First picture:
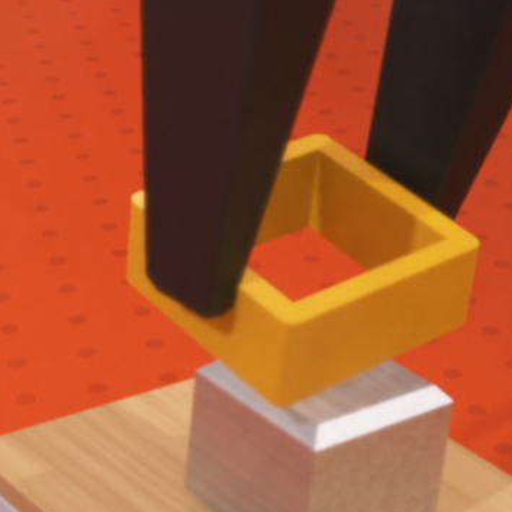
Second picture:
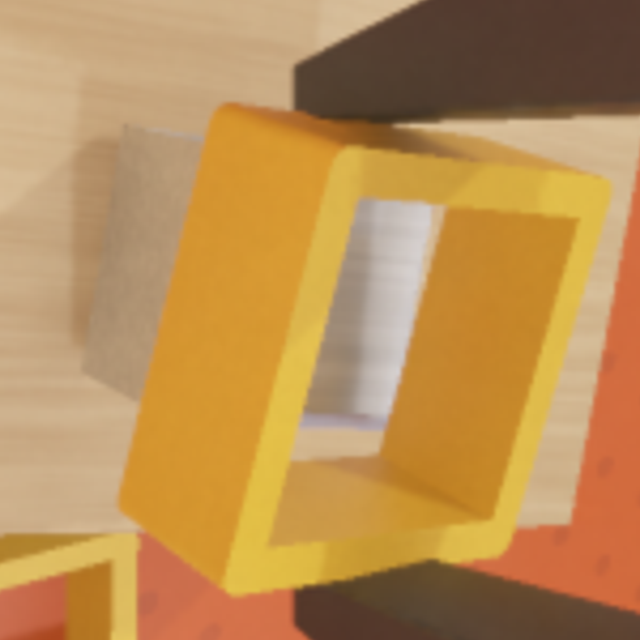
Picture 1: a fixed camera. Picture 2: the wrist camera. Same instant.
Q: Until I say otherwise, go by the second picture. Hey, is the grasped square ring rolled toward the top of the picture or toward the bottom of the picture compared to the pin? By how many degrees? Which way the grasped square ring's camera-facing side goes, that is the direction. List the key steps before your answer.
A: Across its leading end, its midline runs from x=263, y=500 to x=363, y=119
Matched to the pin, that would run from x=262, y=500 to x=364, y=120
So it's rolled about 1° toward the bottom of the picture
Answer: down, 1°

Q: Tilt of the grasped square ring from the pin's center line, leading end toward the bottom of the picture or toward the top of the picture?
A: up

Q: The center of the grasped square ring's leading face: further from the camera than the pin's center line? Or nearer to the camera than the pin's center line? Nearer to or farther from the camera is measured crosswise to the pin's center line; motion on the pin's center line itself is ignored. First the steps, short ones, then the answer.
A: The second picture: leading end at x=312, y=314, pin at x=327, y=301
The first picture: leading end at x=296, y=301, pin at x=326, y=372
Let g be the gap along the axis, d the offset away from the second picture's camera, and s the offset downward in the second picture
s ≈ 1.5 mm
In the second picture it looks -0.8 mm out along the axis: 0.64 g + 0.77 d - 0.01 s = -0.8
In the first picture it looks 9.0 mm out along the axis: 0.89 g - 0.38 d - 0.25 s = 9.0
Solving: g = 7.5 mm, d = -7.2 mm
Answer: nearer

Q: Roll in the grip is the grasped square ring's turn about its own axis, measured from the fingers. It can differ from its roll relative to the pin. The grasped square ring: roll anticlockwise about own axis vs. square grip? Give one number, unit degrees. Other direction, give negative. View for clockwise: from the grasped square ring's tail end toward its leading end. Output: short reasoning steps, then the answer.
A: Across its leading end, its midline runs from x=263, y=500 to x=363, y=119
Square in the fingers, that would run from x=274, y=499 to x=352, y=119
So it's rolled about 4° clockwise
Answer: -4

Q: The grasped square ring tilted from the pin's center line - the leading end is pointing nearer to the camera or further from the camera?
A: nearer

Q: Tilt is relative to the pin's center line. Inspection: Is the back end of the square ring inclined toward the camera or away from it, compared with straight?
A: The back end is inclined 10° away from the camera.
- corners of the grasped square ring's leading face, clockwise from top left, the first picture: x=121, y=278, x=311, y=208, x=469, y=324, x=278, y=413
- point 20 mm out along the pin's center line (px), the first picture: x=343, y=234
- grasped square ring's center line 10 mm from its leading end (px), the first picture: x=304, y=240
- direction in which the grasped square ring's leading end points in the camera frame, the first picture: [-0.15, 0.87, 0.48]
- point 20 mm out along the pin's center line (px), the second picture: x=484, y=355
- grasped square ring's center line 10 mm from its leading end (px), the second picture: x=401, y=358
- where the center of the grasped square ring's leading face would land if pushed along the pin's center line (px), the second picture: x=261, y=295
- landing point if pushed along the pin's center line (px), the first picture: x=290, y=350

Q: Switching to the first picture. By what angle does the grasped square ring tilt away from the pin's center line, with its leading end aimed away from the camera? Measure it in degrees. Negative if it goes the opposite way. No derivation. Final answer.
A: 11

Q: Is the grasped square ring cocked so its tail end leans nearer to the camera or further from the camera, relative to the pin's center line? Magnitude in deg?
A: nearer, 11°

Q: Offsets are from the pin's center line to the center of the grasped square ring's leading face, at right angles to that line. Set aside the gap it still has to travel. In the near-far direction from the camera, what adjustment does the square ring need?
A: Move it nearer the camera.

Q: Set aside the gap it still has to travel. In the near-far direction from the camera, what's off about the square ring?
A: It's too far from the camera.
